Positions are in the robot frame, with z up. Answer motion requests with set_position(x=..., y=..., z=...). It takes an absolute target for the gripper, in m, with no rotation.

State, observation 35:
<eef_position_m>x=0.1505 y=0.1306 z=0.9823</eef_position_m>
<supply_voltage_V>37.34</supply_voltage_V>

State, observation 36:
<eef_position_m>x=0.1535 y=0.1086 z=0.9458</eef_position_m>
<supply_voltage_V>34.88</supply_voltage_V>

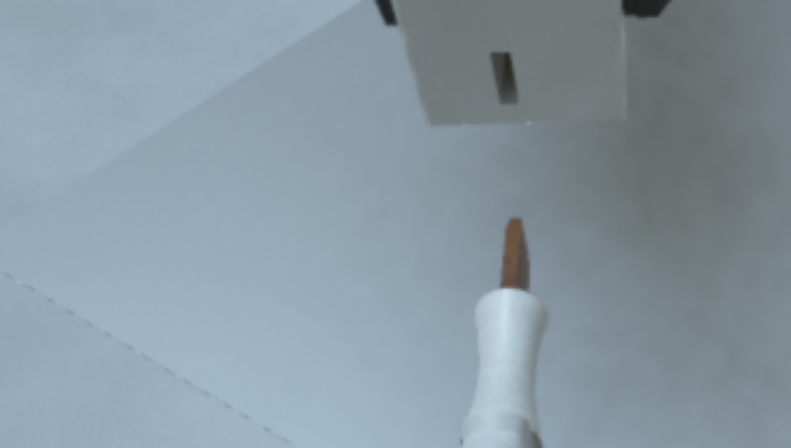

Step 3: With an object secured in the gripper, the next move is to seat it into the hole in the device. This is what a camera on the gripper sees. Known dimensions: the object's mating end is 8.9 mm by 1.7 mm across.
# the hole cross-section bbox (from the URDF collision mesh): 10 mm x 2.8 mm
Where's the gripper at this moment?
x=0.1535 y=0.1086 z=0.9458
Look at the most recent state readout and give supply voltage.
34.88 V
